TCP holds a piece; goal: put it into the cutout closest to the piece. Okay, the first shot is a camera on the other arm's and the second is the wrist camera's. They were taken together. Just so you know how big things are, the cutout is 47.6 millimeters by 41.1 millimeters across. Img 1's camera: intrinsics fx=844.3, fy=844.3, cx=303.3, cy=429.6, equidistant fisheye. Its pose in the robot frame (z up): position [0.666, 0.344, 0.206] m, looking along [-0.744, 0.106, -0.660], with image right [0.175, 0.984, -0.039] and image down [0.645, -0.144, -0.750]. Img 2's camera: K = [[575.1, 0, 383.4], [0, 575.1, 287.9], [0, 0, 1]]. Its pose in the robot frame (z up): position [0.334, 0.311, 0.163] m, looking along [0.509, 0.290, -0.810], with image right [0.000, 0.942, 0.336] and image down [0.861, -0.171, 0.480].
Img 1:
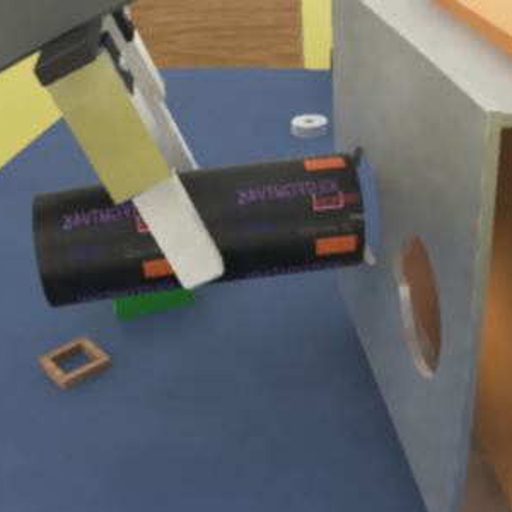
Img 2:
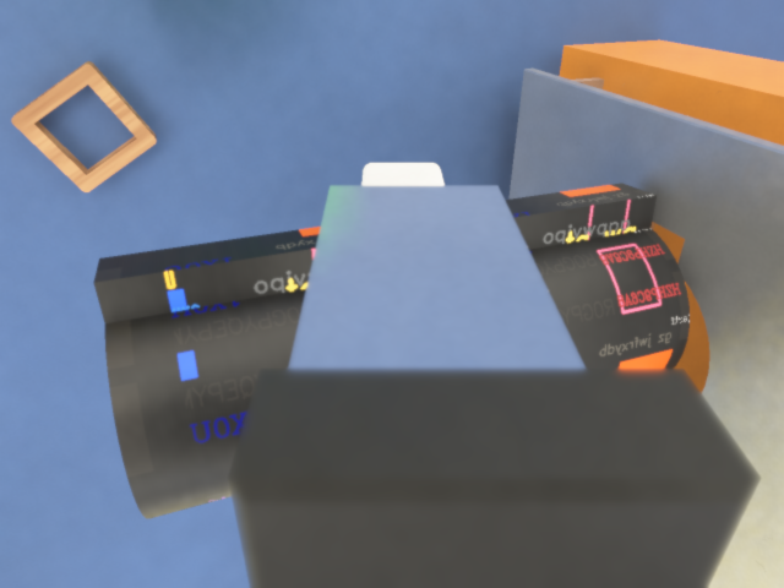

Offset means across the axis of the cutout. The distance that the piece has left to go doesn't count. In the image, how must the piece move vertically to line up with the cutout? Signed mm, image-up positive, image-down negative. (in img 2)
-8.4 mm

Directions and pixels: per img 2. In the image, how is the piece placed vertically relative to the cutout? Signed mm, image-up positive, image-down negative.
+8.4 mm

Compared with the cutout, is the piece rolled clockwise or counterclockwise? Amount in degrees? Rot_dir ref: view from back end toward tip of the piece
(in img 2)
Counterclockwise, 5.0°

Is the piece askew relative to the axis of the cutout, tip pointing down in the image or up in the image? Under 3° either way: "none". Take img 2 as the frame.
none

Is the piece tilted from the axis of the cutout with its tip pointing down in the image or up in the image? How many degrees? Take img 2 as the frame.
0.0°
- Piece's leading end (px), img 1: [352, 209]
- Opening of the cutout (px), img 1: [364, 205]
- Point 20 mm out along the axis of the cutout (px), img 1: [306, 211]
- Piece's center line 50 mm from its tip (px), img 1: [209, 225]
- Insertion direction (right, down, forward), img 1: [0.98, -0.14, 0.11]
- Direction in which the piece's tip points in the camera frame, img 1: [0.98, -0.14, 0.11]
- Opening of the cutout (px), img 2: [636, 332]
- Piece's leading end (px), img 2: [620, 299]
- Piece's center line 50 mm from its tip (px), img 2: [424, 341]
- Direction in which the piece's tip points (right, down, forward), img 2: [0.94, -0.17, 0.29]
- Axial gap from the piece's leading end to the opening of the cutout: 2.7 mm
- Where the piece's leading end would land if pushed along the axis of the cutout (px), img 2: [629, 297]
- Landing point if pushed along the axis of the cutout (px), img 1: [359, 208]
